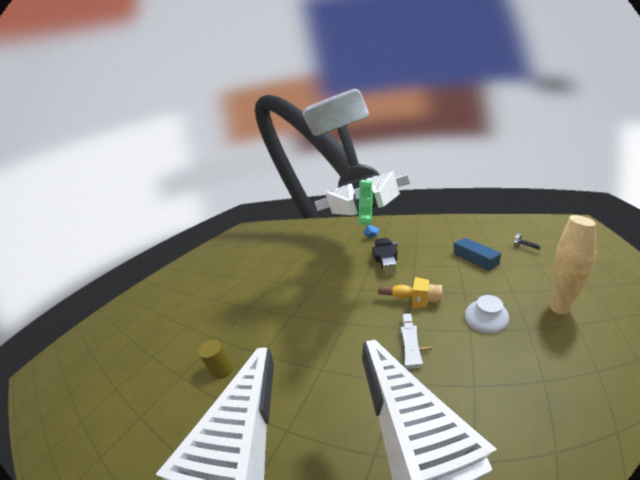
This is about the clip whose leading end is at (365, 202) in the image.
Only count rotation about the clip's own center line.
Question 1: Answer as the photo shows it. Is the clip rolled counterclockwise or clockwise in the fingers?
Clockwise

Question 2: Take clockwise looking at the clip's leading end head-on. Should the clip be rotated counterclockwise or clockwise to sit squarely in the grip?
Counterclockwise

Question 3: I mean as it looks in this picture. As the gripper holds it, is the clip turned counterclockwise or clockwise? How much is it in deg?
Clockwise, 18°
